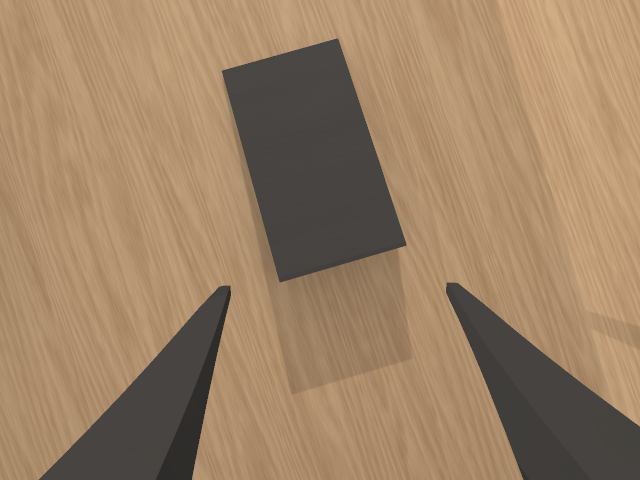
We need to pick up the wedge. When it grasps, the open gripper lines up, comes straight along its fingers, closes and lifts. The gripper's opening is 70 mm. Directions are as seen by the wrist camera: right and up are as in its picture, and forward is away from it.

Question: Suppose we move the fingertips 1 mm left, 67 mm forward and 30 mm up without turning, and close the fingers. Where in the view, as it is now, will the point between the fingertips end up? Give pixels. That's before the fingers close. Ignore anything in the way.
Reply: [332, 209]

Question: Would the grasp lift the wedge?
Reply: Yes

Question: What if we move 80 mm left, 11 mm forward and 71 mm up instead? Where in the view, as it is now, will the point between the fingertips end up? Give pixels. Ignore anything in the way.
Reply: [107, 80]

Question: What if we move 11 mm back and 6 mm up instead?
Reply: [340, 270]
